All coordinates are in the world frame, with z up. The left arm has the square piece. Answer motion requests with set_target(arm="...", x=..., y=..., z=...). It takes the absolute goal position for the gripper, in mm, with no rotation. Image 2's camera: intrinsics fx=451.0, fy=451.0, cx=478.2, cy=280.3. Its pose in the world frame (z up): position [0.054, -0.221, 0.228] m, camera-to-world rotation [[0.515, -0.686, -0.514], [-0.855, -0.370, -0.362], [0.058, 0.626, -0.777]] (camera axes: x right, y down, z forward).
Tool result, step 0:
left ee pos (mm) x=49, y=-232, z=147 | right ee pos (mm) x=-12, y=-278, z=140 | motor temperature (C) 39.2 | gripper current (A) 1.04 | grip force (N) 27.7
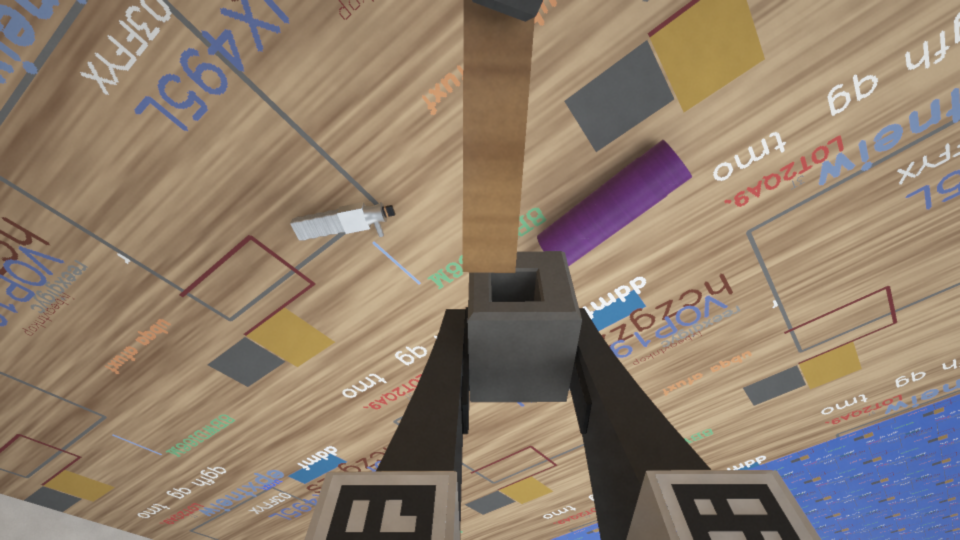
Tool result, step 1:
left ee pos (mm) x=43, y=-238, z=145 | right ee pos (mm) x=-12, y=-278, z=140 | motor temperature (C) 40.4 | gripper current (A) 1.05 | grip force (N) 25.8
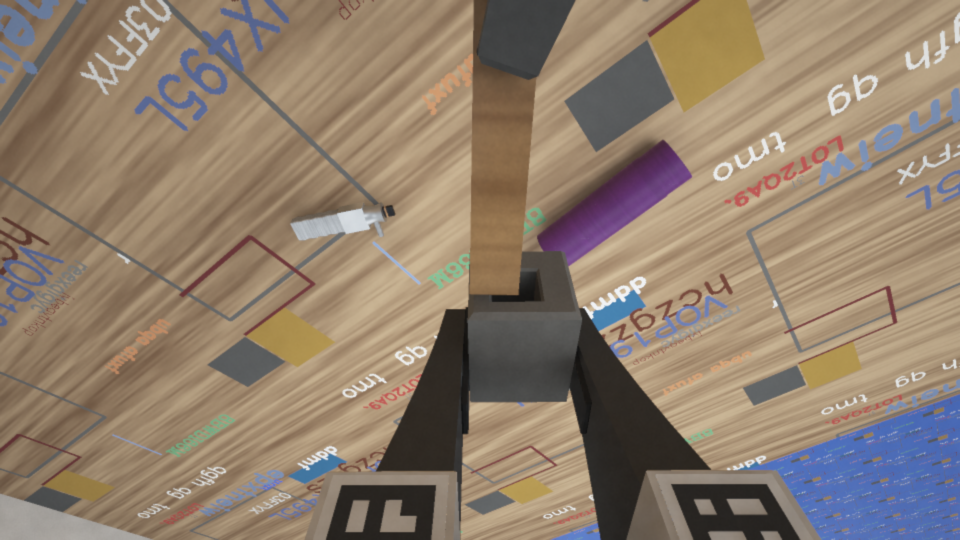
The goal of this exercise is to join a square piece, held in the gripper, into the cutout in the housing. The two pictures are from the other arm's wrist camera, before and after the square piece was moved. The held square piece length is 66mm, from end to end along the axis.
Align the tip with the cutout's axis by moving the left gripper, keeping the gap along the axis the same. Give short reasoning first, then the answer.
Now at x=43, y=-238, z=145
Move by x=3, y=-4, z=0
x: 43 + 3 = 46
y: -238 - 4 = -242
z: 145 + 0 = 145
Final answer: set_target(arm="left", x=46, y=-242, z=145)
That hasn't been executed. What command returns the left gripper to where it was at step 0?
set_target(arm="left", x=49, y=-232, z=147)
